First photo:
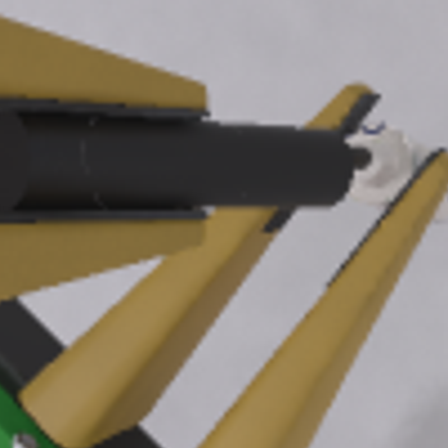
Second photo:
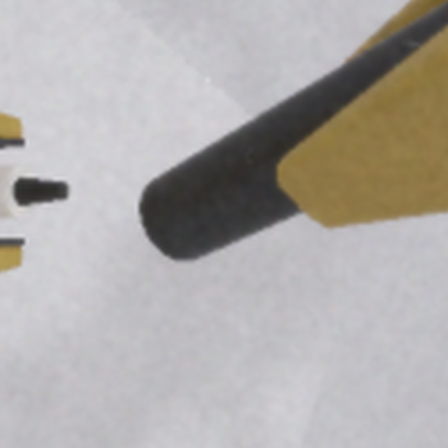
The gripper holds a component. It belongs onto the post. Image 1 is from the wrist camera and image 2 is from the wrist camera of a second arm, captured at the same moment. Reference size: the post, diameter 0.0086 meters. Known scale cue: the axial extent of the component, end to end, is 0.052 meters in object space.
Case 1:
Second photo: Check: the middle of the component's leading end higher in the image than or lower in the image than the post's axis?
lower
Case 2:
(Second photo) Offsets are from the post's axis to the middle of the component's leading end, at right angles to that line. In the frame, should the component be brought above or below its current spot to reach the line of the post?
Above
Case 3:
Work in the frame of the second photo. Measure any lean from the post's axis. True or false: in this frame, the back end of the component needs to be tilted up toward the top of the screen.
False
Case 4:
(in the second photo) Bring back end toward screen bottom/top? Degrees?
Toward screen bottom, 19°
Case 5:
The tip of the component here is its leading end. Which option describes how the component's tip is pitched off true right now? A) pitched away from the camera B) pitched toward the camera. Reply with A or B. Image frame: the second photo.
A
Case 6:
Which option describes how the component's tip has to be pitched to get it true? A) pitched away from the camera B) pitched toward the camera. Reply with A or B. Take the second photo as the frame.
B
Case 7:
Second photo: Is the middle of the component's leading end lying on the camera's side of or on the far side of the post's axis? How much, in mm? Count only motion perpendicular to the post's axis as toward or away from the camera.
2 mm to the camera's side
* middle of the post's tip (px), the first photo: (348, 153)
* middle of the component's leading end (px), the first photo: (325, 168)
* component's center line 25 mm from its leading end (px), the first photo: (190, 164)
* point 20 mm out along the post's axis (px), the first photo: (314, 139)
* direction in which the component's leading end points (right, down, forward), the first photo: [0.75, 0.01, 0.66]
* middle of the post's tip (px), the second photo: (64, 191)
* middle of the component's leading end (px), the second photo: (175, 218)
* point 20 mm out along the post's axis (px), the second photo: (192, 189)
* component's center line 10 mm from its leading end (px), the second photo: (228, 191)
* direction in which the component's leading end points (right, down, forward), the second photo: [-0.48, 0.33, 0.82]
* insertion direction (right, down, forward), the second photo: [-0.79, 0.00, 0.62]
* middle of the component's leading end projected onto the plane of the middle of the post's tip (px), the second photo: (54, 217)
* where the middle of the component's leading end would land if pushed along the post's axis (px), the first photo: (356, 178)
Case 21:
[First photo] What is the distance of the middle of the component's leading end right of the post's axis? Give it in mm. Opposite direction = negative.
+1
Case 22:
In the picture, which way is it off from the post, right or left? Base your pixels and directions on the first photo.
right
